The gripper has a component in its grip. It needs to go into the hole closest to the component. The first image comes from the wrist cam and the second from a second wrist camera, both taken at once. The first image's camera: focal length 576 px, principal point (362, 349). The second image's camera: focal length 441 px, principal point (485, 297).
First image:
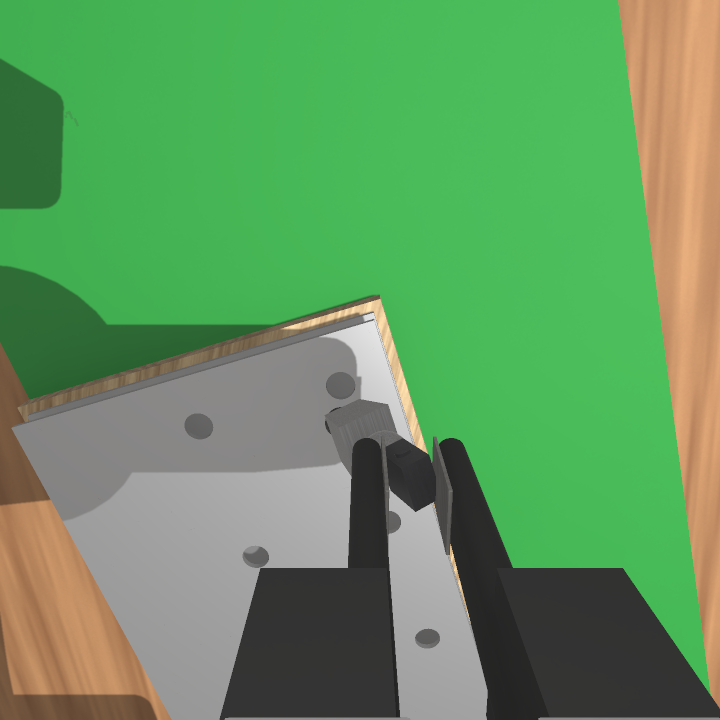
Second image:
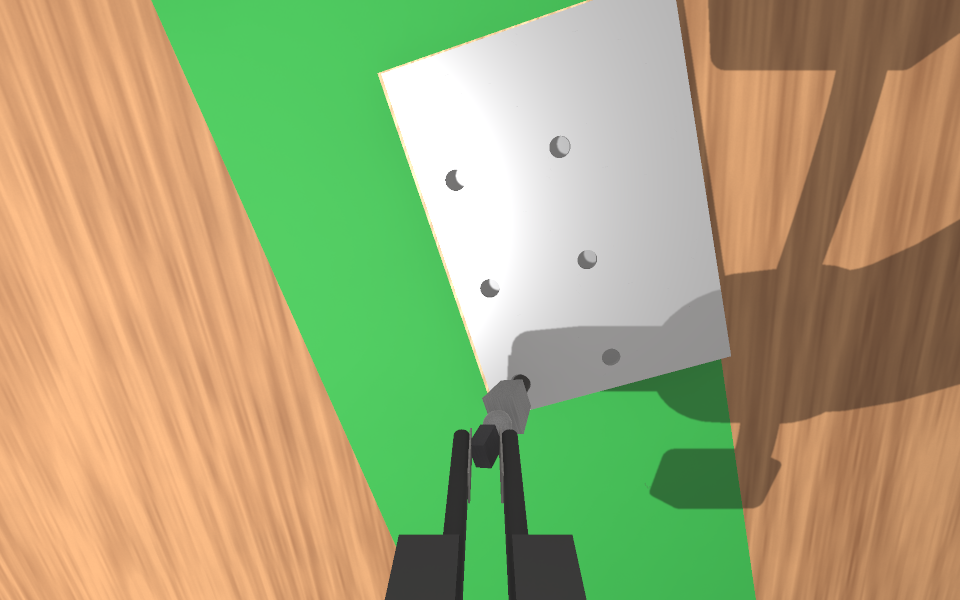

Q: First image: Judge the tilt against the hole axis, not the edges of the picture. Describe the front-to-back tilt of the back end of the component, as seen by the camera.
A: Leaning toward the camera

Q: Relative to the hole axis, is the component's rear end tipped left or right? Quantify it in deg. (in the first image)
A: Right, 22°

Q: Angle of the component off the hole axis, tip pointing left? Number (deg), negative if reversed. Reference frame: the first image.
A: 22

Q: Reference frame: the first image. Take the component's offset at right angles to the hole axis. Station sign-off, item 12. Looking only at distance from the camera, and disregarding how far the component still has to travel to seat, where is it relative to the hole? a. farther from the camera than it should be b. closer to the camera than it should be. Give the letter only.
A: a

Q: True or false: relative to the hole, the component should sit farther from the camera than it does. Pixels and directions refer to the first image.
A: False
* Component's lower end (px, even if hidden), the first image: (338, 421)
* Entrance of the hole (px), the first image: (340, 385)
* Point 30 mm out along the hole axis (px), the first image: (336, 429)
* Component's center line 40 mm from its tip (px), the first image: (401, 467)
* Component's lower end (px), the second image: (522, 382)
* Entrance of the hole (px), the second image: (519, 382)
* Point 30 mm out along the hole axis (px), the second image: (524, 415)
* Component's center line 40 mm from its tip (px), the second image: (489, 439)
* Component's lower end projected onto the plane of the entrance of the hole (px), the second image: (520, 370)
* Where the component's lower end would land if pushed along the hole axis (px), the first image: (340, 404)

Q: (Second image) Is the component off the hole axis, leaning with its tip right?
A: Yes

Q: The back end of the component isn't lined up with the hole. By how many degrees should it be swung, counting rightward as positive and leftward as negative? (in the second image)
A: +24°
